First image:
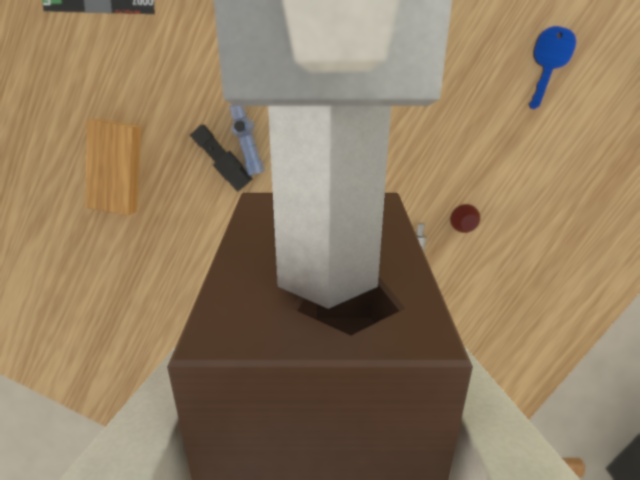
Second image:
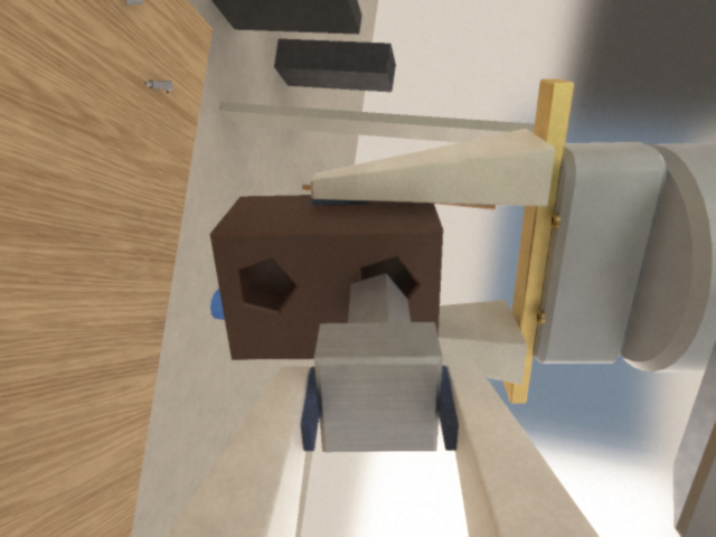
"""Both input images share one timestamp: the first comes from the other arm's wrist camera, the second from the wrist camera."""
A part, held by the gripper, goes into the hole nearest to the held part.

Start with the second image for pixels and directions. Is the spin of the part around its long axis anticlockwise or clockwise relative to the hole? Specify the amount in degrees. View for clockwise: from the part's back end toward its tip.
0°
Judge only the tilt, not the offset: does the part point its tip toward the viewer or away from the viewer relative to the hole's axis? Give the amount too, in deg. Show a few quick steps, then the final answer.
If it were straight, the part would be seen about 29° from end-on
It's seen about 29° from end-on
Its back end leans 29 - 29 = 0°
Answer: 0°
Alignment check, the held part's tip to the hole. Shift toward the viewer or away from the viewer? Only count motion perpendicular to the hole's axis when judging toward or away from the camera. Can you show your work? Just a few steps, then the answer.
The second image: tip at x=376, y=299, hole at x=386, y=285
The first image: tip at x=327, y=277, hole at x=347, y=297
Let g be the gap along the axis, d the offset away from the second image's camera, and s the offset to the right in the second image
s ≈ -3.0 mm
In the second image it looks 3.9 mm out along the axis: 0.47 g + 0.89 d + 0.02 s = 3.9
In the first image it looks 3.3 mm out along the axis: 0.82 g - 0.06 d - 0.58 s = 3.3
Solving: g = 2.1 mm, d = 3.3 mm
Answer: toward
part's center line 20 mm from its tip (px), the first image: x=328, y=166
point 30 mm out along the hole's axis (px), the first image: x=353, y=118
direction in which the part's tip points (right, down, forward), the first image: [0.00, 0.88, 0.47]
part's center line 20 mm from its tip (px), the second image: x=377, y=339
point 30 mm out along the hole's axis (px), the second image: x=390, y=346
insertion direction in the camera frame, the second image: [0.03, -0.43, 0.90]
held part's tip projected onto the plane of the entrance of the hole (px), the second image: x=376, y=296
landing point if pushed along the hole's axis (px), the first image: x=327, y=287
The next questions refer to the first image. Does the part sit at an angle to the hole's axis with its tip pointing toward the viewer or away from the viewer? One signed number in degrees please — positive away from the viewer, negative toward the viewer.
0
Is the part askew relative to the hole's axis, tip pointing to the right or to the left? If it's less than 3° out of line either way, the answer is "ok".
ok
